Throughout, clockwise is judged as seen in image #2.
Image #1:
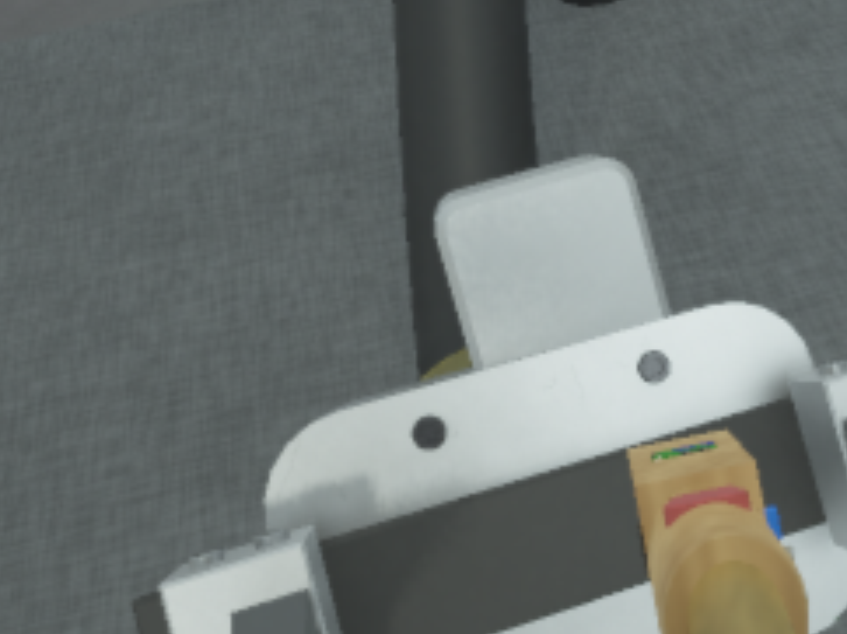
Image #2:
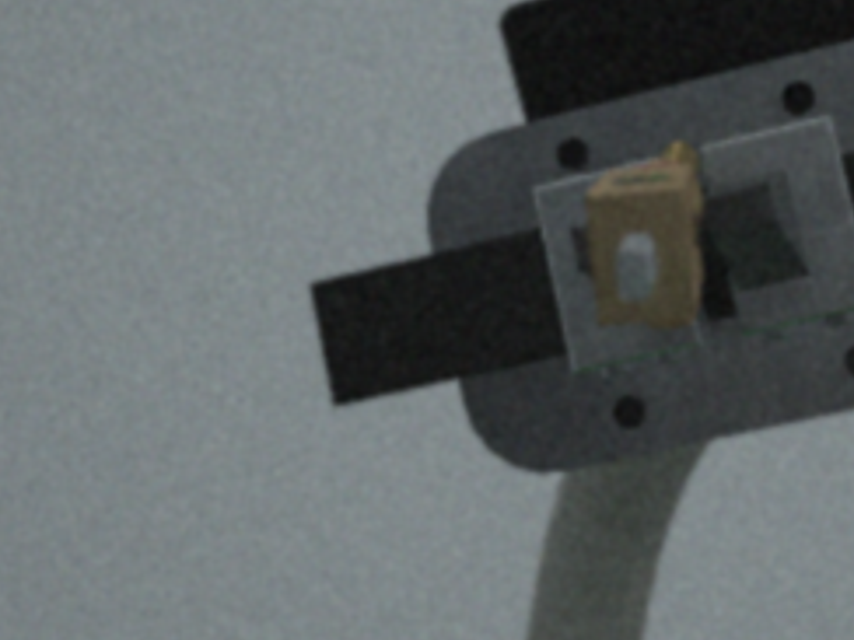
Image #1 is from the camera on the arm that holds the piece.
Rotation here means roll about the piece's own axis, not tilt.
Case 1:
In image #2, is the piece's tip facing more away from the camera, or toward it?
toward
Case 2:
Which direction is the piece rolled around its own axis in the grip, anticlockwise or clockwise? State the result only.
clockwise
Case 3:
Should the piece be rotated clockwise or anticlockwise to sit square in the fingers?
anticlockwise
